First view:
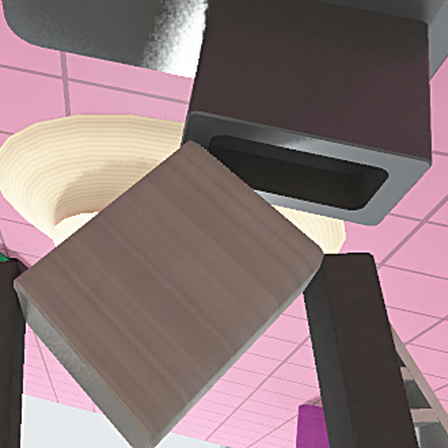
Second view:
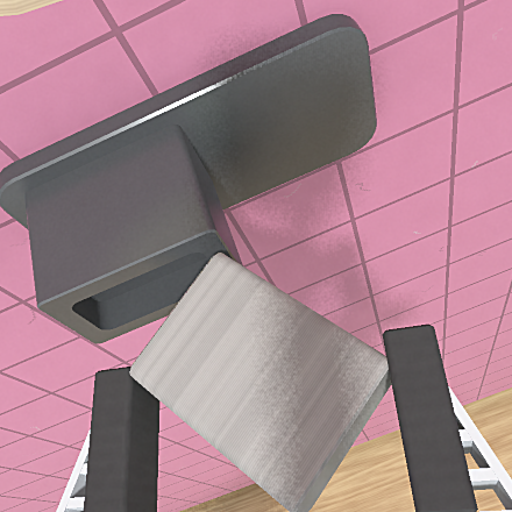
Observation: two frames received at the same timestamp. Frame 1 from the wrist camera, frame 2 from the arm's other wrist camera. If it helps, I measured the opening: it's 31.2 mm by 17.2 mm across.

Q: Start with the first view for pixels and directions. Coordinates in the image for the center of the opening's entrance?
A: [289, 174]
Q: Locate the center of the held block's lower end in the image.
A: [246, 213]
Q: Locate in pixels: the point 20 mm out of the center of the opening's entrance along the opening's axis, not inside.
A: [278, 277]
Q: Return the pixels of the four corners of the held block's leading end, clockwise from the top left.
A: [191, 137], [327, 252], [301, 289], [181, 182]
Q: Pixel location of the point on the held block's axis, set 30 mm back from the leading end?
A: [123, 327]
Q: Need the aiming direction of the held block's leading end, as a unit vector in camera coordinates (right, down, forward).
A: [0.73, -0.54, 0.42]
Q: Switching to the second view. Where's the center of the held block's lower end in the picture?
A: [186, 320]
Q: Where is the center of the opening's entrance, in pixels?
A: [149, 293]
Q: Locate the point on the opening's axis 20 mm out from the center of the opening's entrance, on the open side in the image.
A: [169, 378]
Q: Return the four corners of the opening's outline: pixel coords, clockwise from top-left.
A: [66, 306], [200, 249], [225, 282], [104, 332]
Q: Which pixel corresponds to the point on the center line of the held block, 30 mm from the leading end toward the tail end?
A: [304, 406]
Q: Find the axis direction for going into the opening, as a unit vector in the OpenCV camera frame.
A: [-0.27, -0.79, 0.55]
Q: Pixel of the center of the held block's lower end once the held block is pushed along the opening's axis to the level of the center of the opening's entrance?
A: [175, 282]
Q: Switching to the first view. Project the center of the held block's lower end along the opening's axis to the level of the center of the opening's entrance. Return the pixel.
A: [253, 167]
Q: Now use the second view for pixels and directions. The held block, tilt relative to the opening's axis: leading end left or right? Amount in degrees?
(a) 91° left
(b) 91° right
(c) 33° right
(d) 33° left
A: d
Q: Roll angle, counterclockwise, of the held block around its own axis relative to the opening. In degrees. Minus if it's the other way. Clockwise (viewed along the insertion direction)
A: 1
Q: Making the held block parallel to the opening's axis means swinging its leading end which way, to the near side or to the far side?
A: near side
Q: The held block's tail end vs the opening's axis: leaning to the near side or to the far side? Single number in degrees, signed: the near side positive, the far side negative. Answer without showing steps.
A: 7
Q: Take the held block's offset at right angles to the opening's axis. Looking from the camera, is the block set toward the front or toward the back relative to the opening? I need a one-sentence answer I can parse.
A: It is set toward the front.
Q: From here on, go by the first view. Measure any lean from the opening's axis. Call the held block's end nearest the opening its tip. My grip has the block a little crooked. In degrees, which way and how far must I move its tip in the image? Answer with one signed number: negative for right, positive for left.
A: 33°
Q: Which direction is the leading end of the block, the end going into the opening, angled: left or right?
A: right
